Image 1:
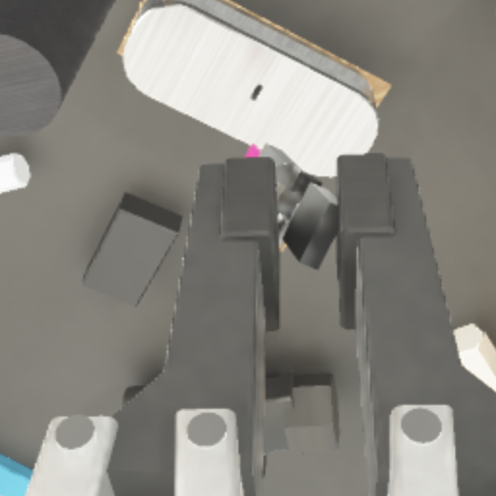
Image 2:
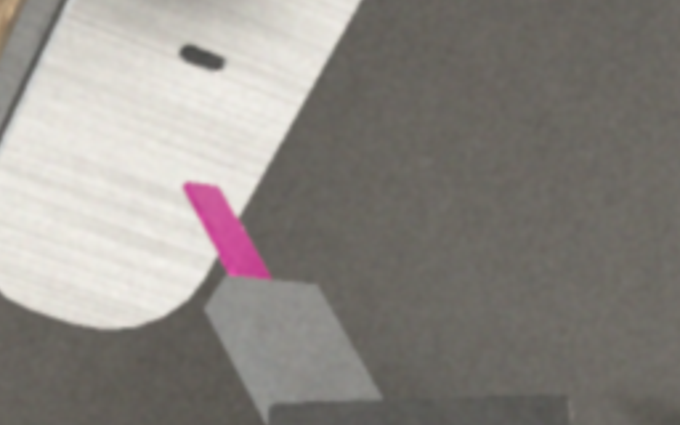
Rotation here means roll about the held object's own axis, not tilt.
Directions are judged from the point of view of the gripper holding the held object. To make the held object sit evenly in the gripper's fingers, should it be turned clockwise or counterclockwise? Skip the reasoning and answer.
counterclockwise
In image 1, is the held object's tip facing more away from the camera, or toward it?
away
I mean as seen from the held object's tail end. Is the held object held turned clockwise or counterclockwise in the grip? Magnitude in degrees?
clockwise, 29°
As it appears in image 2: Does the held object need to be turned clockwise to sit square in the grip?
no
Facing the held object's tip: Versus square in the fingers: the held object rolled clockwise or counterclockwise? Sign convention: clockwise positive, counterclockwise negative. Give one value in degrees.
-29
